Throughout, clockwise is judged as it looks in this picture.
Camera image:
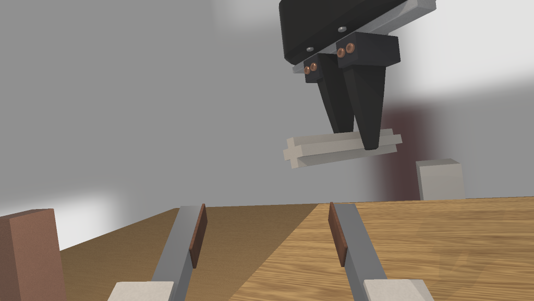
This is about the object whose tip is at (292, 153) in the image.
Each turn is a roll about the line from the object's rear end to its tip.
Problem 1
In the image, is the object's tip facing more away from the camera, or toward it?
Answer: Toward
